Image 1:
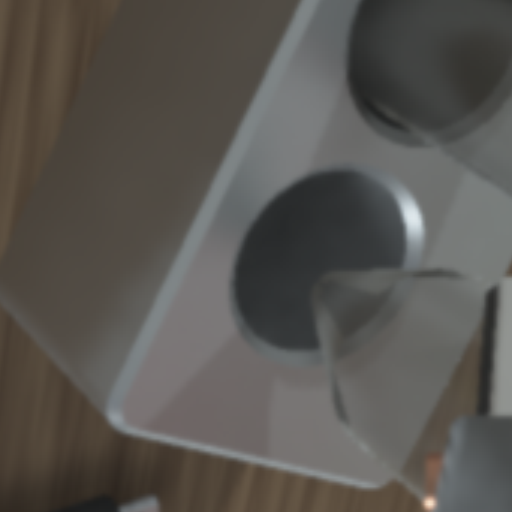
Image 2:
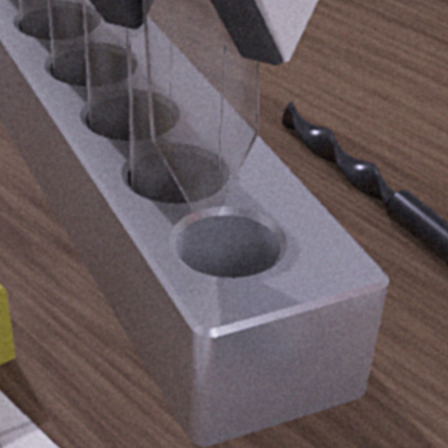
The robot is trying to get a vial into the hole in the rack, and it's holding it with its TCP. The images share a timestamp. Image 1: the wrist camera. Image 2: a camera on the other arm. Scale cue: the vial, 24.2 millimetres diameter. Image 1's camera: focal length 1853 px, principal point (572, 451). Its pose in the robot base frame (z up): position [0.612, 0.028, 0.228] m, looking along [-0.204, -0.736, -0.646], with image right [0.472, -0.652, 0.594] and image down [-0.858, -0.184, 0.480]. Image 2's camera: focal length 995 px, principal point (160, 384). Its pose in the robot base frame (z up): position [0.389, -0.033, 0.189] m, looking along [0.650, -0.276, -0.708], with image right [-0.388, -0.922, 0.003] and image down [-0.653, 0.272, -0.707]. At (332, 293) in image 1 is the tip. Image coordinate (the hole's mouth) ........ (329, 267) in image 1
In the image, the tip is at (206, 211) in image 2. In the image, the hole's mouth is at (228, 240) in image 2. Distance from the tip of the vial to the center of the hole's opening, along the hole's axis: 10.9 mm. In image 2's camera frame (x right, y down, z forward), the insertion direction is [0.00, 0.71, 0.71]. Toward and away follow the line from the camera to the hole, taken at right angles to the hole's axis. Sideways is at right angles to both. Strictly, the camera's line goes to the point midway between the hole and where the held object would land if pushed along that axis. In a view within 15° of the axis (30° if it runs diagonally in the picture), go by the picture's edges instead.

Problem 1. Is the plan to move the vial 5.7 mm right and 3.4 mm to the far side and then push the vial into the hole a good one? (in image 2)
Not yet. Swing the vial's back end 3 deg right, pivoting on its tip. Then make that move, and push it straight in.
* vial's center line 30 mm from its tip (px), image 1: (459, 393)
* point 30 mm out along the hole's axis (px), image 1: (454, 369)
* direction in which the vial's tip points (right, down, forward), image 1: [-0.58, -0.44, 0.69]
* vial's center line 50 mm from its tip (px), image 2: (201, 7)
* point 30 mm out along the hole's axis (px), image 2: (235, 134)
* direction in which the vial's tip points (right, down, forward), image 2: [0.05, 0.71, 0.70]
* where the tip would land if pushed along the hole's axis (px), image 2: (204, 248)
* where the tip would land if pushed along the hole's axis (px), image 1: (289, 257)

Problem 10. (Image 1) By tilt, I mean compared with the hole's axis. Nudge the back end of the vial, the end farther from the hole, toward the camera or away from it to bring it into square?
Away from it

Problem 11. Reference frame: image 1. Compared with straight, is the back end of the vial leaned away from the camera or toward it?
Toward the camera
